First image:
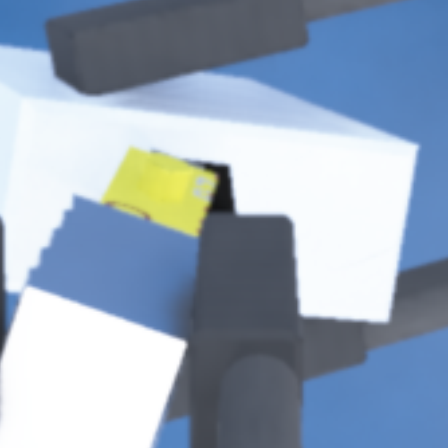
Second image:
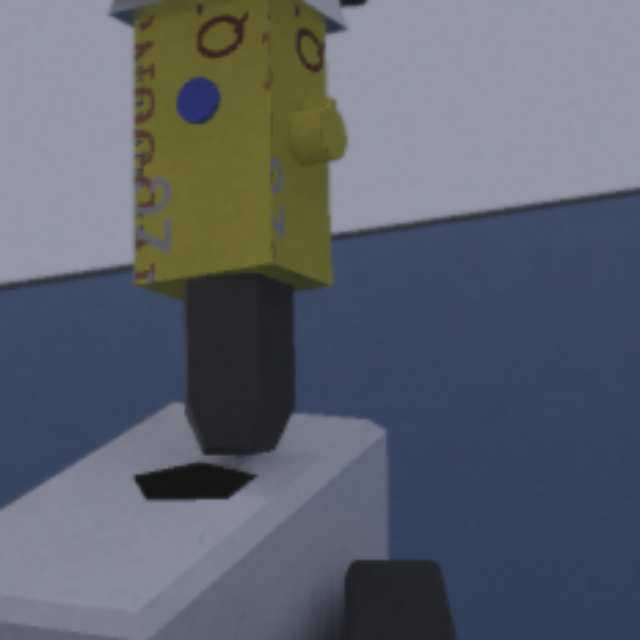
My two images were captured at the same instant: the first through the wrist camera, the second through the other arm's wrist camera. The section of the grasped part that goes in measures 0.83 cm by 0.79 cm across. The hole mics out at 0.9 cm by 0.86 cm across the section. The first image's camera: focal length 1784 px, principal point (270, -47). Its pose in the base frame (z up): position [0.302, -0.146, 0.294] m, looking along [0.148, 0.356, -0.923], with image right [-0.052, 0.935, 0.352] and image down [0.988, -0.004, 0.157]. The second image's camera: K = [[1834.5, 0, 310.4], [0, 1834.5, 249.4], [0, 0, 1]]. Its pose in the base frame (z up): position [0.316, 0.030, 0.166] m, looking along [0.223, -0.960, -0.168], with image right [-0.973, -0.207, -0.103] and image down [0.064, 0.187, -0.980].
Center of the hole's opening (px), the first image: (198, 198)
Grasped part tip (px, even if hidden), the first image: (169, 180)
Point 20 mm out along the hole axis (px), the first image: (270, 242)
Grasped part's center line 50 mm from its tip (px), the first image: (84, 380)
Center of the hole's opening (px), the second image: (193, 482)
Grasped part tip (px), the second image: (235, 451)
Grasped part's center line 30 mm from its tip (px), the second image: (230, 54)
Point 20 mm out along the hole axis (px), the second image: (183, 199)
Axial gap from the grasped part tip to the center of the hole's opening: 1.3 mm
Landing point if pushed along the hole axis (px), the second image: (236, 468)
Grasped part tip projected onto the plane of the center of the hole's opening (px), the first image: (165, 178)

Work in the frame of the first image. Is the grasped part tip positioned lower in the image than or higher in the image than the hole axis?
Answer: Higher

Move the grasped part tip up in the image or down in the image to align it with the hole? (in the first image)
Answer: Down

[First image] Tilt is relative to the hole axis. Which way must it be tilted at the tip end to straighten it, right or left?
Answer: left

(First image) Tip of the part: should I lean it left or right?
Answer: Left.

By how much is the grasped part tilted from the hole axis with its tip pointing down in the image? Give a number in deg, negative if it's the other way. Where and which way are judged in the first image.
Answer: -5

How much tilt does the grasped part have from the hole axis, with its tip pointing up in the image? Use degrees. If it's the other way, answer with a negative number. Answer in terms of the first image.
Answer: 5

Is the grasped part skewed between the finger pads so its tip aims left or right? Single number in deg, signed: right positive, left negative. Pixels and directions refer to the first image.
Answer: 4

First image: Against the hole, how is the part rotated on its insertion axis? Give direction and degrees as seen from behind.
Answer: Clockwise 8°

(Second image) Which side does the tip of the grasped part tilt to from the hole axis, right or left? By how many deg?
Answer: Left, 1 degree

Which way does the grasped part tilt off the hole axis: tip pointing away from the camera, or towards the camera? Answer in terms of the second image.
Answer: Towards
